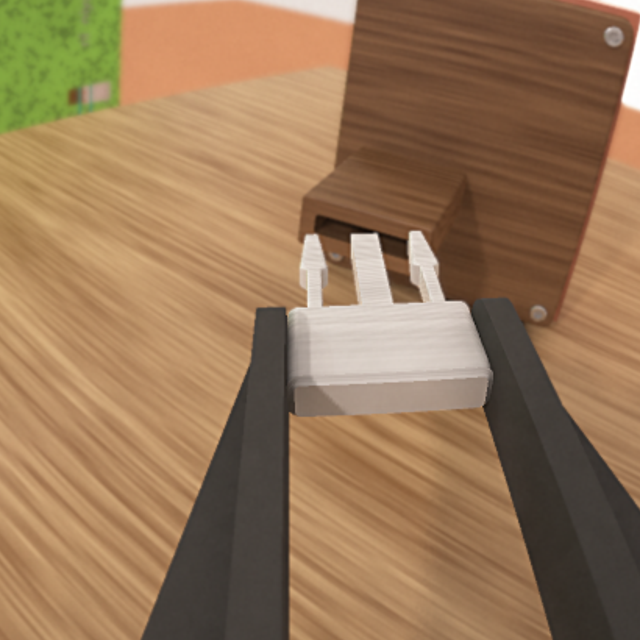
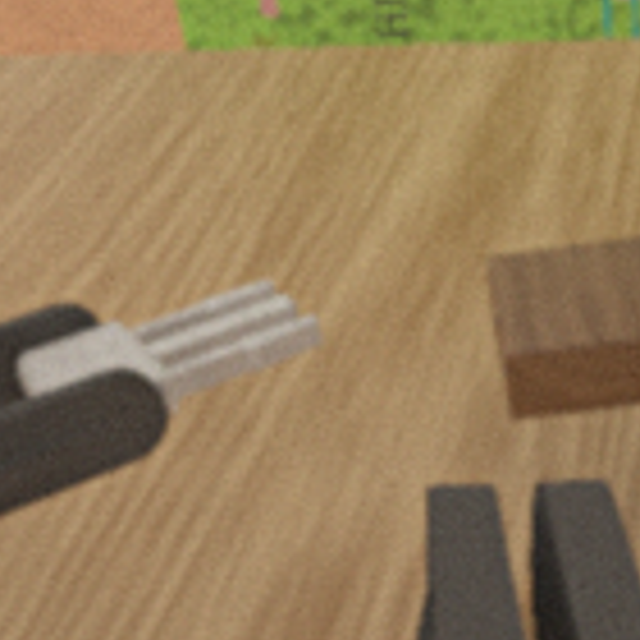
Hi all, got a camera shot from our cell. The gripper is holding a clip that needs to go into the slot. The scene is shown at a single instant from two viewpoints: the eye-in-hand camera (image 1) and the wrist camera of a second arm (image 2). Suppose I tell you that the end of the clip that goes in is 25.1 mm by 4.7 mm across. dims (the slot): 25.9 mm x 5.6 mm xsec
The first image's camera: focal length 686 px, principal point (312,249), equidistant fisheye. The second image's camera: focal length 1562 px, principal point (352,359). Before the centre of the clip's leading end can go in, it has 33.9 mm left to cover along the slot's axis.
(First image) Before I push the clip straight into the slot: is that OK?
No. Swing the clip's rear end 24° to the left and 3° toward the top of the picture, pivoting on its tip. Roll it 8° clockwise, as seen from its rear end. Shift the clip 11.5 mm to the left and 14.9 mm toward the bottom of the picture. Then push it straight in.
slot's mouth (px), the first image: (361,236)
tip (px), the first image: (363,243)
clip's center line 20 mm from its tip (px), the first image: (374,299)
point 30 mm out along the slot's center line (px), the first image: (316,290)
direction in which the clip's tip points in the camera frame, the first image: [-0.02, -0.48, 0.88]
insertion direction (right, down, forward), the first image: [0.39, -0.40, 0.83]
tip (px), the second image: (294,310)
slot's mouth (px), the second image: (497,335)
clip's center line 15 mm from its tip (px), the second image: (212,341)
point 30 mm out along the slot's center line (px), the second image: (330,357)
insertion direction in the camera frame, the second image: [0.99, -0.13, -0.06]
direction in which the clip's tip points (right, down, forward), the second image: [0.89, -0.34, 0.29]
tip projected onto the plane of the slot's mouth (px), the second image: (494,284)
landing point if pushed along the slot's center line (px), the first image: (409,187)
